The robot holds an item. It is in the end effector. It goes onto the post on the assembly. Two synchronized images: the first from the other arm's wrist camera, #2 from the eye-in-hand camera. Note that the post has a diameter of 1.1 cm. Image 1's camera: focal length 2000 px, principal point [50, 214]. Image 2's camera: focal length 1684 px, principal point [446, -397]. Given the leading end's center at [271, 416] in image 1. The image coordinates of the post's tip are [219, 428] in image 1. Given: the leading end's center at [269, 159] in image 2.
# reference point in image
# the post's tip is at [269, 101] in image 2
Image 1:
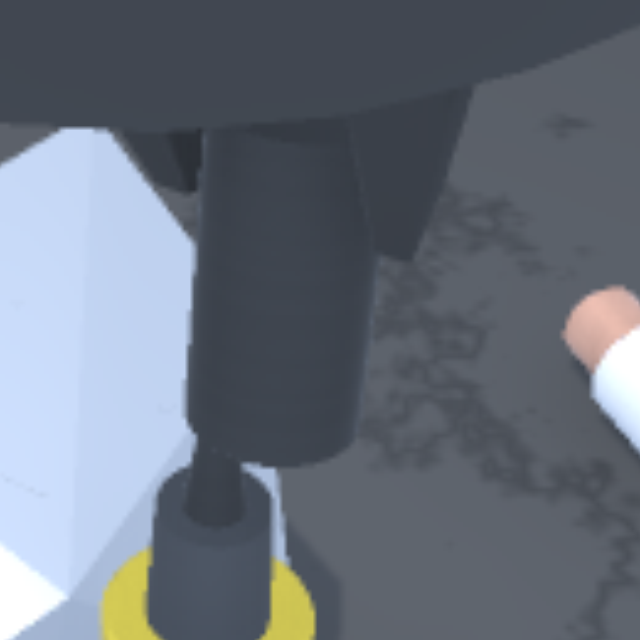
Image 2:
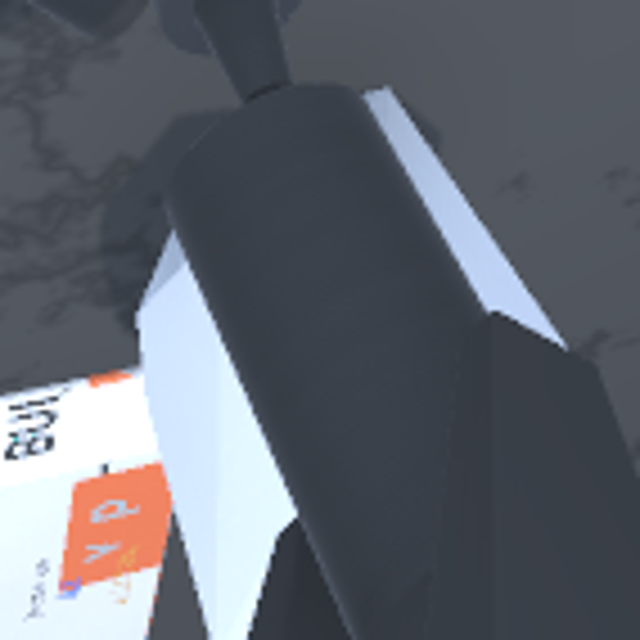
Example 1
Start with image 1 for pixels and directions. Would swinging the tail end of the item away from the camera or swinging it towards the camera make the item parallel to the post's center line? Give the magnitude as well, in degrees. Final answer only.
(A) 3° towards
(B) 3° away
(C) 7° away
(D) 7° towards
D

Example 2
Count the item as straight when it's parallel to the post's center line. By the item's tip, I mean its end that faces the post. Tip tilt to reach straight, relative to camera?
7° away from the camera.

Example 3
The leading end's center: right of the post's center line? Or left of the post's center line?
Right

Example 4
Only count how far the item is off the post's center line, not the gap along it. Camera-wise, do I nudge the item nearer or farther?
nearer

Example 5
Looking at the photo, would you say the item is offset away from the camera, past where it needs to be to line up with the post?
Yes
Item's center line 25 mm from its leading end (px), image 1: [298, 142]
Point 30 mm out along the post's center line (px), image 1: [239, 122]
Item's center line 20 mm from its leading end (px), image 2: [411, 441]
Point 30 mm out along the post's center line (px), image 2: [440, 569]
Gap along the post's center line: 1 mm
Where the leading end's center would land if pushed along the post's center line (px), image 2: [264, 146]
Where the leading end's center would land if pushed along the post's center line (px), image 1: [270, 426]
